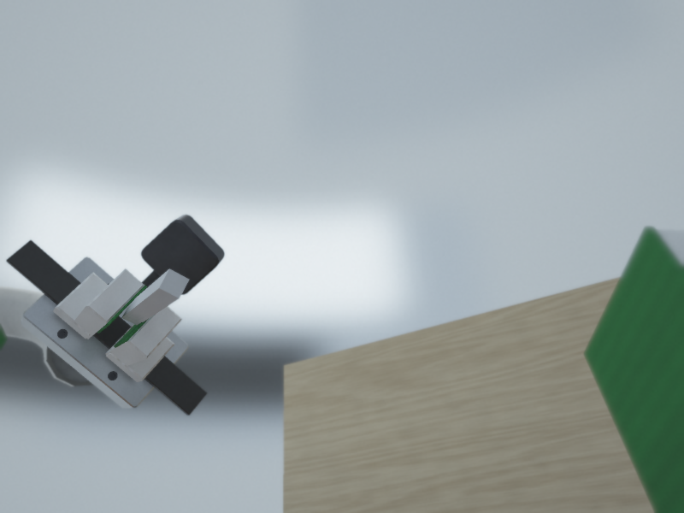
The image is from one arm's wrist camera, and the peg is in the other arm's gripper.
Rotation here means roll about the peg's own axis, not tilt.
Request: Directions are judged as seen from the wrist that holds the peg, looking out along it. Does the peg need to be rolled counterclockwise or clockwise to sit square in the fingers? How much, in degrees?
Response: Counterclockwise, 15 degrees
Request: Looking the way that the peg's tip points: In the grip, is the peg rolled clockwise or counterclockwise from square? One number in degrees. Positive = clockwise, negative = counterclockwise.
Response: 15
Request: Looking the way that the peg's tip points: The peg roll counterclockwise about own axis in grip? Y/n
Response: No
